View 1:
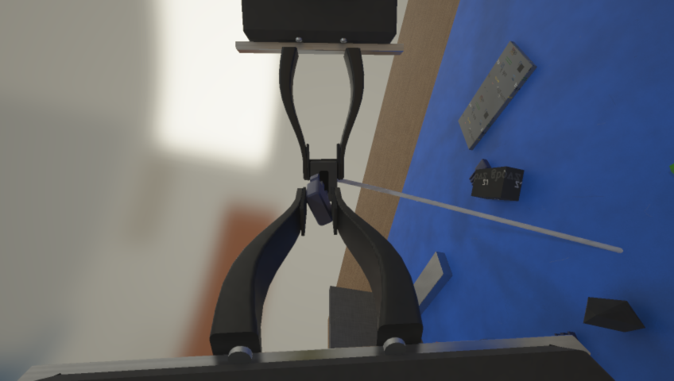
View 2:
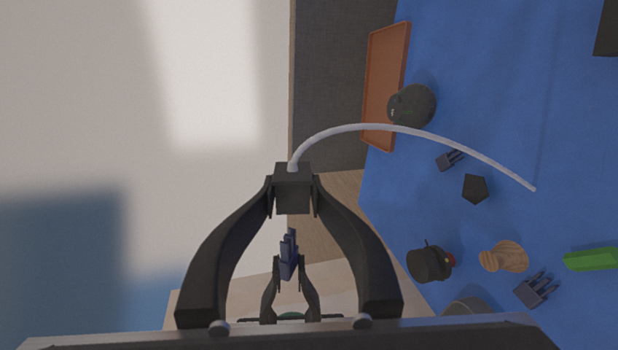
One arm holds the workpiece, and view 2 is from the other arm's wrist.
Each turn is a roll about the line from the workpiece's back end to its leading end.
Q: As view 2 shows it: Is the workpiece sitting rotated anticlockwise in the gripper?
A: No

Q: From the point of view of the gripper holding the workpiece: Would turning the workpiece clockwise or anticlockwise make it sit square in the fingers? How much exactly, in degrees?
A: Clockwise, 24 degrees

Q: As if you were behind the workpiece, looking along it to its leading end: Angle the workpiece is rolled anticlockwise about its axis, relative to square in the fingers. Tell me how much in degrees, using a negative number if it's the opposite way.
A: +24
